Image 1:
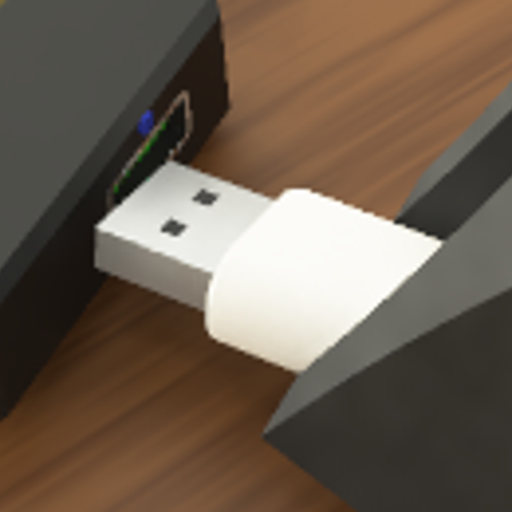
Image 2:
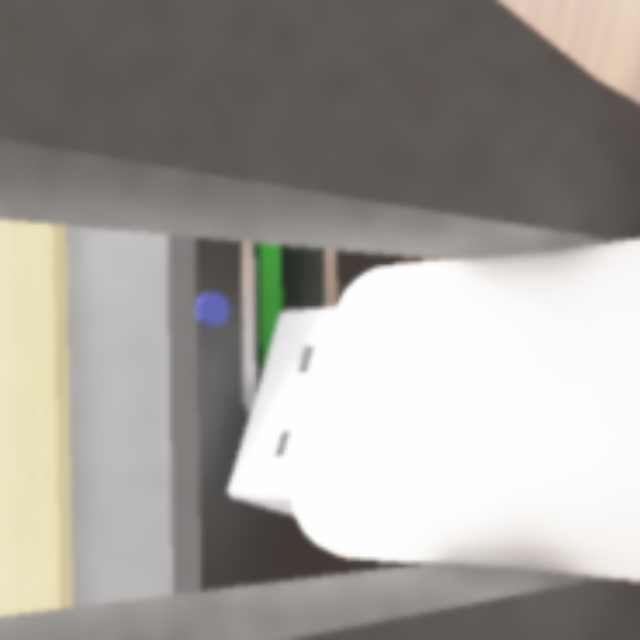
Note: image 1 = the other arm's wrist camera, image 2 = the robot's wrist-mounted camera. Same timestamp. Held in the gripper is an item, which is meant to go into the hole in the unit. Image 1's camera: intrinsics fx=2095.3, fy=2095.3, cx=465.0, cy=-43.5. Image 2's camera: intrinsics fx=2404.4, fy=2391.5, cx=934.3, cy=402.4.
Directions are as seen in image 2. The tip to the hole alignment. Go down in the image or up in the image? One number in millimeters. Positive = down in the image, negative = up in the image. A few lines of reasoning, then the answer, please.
Tip at x=286, y=413, hole at x=290, y=310
Gap along the axis ≈ 2.1 mm
Pushed straight in, it lands at x=271, y=413
Its miss has a component of 101.9 px down in the image
Scale that way ≈ 15.74 px/mm
Offset = 101.9 / 15.74 = 6.5 mm
Answer: -6.5

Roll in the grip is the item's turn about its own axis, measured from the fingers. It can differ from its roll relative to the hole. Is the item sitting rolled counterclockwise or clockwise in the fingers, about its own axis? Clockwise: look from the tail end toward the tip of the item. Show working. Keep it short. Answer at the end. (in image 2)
Across its tip, its midline runs from x=259, y=505 to x=312, y=322
Square in the fingers, that would run from x=287, y=508 to x=284, y=317
So it's rolled about 18° clockwise
Answer: Clockwise

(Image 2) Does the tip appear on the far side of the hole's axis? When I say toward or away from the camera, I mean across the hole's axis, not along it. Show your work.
Image 2: tip at x=286, y=413, hole at x=290, y=310
Image 1: tip at x=130, y=211, hole at x=150, y=161
Let g be the gap along the axis, d the offset away from image 2's camera, and s the offset downward in image 2
s ≈ 6.5 mm
In image 2 it looks -0.9 mm out along the axis: 0.43 g + 0.9 d - 0.04 s = -0.9
In image 1 it looks 0.1 mm out along the axis: 0.92 g + 0.33 d - 0.2 s = 0.1
Solving: g = 2.1 mm, d = -1.7 mm
Answer: No

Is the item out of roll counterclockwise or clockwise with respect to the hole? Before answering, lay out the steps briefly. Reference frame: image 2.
Across its tip, its midline runs from x=259, y=505 to x=312, y=322
Matched to the hole, that would run from x=287, y=508 to x=284, y=317
So it's rolled about 18° clockwise
Answer: Clockwise
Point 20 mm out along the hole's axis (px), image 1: x=349, y=237
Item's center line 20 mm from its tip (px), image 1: x=336, y=292
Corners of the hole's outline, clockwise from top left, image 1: x=183, y=96, x=187, y=131, x=116, y=228, x=110, y=193
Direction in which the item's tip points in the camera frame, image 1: [-0.91, -0.30, 0.29]
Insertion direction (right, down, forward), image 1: [-0.91, -0.30, 0.29]
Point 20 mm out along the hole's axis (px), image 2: x=445, y=296
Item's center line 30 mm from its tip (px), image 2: x=537, y=408
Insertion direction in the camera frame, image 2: [-0.65, 0.01, 0.76]
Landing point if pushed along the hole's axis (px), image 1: x=109, y=203

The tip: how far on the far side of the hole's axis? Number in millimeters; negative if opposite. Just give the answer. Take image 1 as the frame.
-4.8

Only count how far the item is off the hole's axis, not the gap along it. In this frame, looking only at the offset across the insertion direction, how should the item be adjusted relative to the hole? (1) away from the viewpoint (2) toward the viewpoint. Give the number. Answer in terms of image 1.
1
